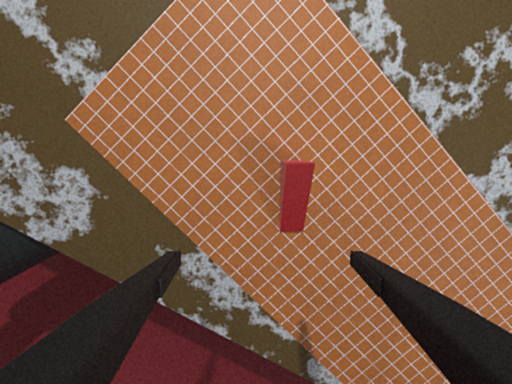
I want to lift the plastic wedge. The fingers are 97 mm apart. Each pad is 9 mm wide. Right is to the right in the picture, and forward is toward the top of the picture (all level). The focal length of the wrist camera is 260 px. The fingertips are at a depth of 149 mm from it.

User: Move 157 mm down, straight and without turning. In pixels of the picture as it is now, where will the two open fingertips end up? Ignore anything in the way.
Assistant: (215, 202) and (299, 202)

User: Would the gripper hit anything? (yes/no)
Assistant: yes
